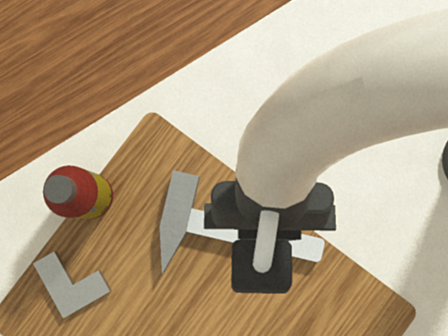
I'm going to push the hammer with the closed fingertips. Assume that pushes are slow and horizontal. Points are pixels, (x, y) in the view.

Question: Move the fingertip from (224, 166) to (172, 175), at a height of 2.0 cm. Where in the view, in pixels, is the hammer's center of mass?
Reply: (183, 215)

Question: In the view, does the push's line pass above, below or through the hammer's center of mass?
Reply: Above it

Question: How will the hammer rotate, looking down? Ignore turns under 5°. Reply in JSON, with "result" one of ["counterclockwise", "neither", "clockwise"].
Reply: {"result": "counterclockwise"}
